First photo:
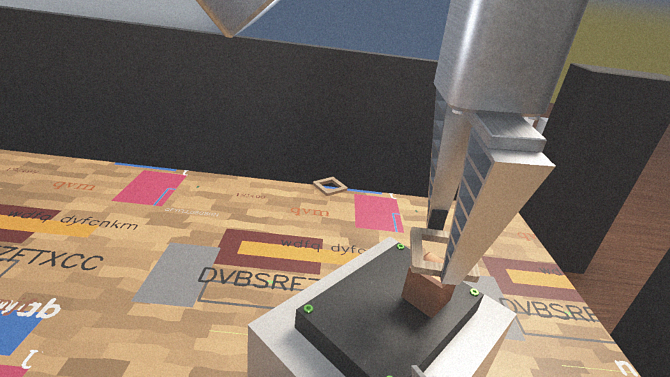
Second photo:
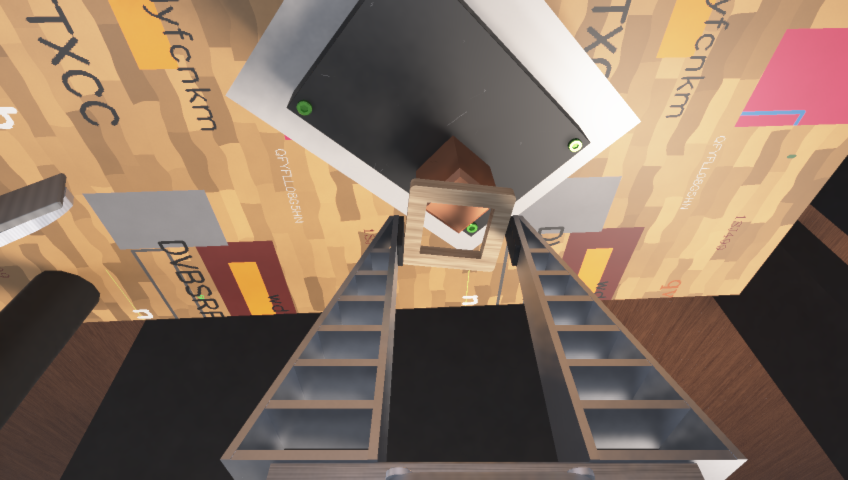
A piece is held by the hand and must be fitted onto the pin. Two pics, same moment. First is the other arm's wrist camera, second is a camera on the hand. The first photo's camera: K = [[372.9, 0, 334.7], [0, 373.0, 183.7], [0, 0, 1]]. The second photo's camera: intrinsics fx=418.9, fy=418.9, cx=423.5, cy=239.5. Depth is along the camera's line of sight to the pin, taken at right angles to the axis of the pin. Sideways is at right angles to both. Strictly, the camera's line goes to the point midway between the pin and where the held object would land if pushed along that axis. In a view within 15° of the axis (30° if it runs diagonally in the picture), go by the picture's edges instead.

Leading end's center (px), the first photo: (441, 255)
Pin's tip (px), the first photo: (435, 266)
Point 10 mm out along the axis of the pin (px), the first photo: (439, 254)
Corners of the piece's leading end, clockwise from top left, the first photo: (409, 232), (468, 240), (478, 283), (410, 272)
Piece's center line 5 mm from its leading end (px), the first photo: (443, 249)
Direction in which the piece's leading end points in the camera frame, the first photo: [-0.07, 0.85, 0.52]
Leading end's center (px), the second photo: (454, 224)
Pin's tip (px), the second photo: (459, 205)
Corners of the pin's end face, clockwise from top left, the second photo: (424, 208), (460, 176), (494, 203), (459, 231)
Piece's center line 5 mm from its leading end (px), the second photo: (455, 232)
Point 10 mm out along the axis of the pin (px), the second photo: (462, 221)
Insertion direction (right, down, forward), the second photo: [-0.05, -0.67, 0.74]
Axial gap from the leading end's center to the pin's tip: 11.8 mm
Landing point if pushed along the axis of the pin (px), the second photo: (451, 206)
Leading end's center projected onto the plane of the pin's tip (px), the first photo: (436, 270)
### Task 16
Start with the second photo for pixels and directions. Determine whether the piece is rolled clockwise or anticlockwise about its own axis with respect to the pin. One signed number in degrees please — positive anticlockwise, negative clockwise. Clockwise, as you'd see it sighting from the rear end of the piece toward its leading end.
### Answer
36
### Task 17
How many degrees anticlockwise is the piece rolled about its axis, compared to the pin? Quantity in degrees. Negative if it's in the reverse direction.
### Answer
36
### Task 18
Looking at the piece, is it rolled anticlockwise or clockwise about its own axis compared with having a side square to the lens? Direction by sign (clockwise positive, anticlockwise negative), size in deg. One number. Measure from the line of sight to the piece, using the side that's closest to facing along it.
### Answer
14
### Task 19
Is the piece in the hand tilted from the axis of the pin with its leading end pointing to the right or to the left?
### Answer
Right
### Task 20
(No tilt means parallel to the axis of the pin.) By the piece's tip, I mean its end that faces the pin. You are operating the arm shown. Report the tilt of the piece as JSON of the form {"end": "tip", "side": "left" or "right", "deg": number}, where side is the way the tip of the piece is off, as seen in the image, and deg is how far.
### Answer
{"end": "tip", "side": "right", "deg": 2}
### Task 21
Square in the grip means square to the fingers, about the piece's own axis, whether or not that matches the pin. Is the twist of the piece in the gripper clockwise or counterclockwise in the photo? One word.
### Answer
clockwise
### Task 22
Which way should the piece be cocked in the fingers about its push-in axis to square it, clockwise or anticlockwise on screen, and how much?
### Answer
anticlockwise, 7°
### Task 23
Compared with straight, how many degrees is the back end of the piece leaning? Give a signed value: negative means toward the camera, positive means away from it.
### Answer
-3°
